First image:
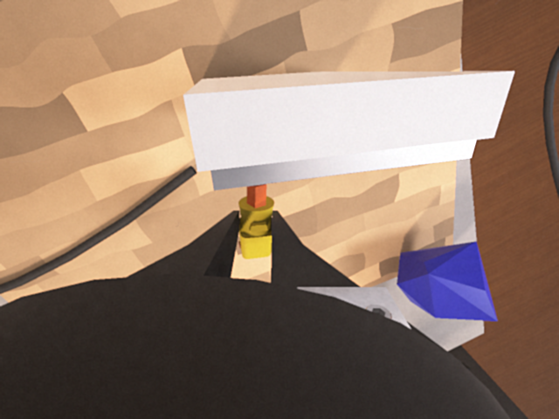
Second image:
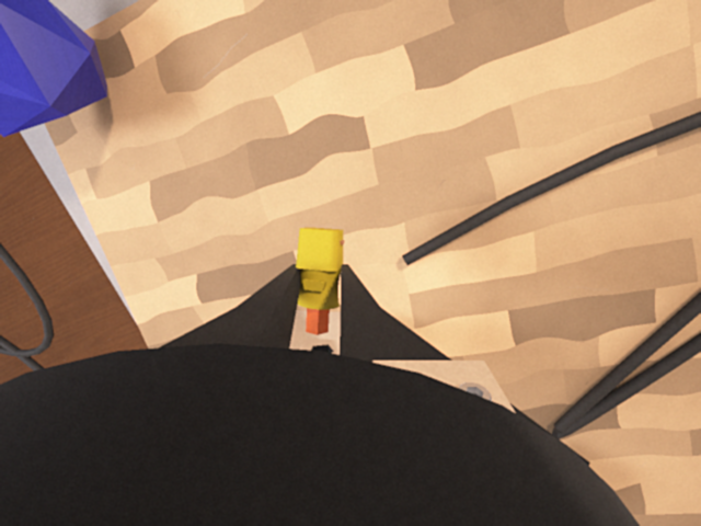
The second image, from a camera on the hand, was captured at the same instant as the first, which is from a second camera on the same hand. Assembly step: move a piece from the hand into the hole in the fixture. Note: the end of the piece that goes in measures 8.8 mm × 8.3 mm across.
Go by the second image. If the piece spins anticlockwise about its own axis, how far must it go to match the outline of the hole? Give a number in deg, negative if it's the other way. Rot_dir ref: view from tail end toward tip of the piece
1

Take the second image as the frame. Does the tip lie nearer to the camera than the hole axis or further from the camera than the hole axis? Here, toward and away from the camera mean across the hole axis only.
further

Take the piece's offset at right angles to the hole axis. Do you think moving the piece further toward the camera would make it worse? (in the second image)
No

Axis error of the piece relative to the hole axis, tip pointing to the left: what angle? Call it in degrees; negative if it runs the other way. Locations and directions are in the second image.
7

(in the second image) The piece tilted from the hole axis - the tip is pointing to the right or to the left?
left

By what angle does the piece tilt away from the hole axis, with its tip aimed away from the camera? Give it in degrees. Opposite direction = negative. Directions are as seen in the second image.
-7

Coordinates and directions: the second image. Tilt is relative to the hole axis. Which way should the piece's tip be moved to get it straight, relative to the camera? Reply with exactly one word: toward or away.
away
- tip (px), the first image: (257, 182)
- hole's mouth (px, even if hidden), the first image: (252, 166)
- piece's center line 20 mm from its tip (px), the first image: (256, 218)
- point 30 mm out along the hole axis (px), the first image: (258, 227)
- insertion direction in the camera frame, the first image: [-0.05, -0.89, -0.45]
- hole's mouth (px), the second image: (321, 350)
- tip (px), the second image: (317, 331)
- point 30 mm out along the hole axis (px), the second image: (315, 278)
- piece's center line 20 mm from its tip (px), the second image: (319, 281)
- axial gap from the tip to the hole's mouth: 7.8 mm
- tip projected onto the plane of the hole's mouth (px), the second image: (318, 348)
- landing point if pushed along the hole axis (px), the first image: (255, 164)

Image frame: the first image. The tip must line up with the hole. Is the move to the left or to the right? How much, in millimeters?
1.3 mm left

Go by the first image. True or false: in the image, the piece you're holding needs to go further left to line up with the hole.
True
